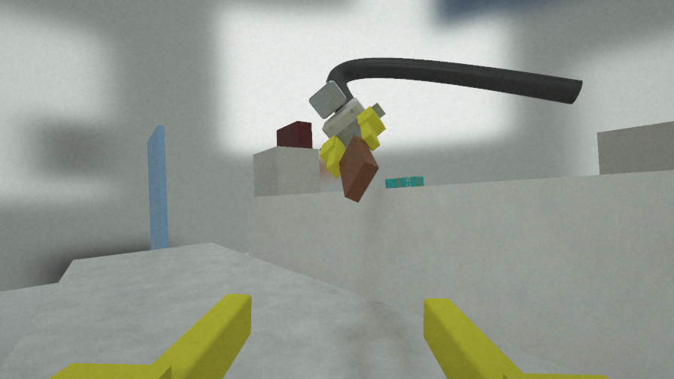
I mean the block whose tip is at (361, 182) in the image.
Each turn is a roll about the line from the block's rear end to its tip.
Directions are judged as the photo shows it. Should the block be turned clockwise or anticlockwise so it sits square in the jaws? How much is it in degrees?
Clockwise, 23°
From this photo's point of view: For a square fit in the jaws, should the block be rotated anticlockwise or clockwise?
Clockwise
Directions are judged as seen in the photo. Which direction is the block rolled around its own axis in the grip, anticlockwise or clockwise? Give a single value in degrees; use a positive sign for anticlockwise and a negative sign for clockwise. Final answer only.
23
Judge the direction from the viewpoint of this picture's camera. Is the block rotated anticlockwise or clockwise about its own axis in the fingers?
Anticlockwise
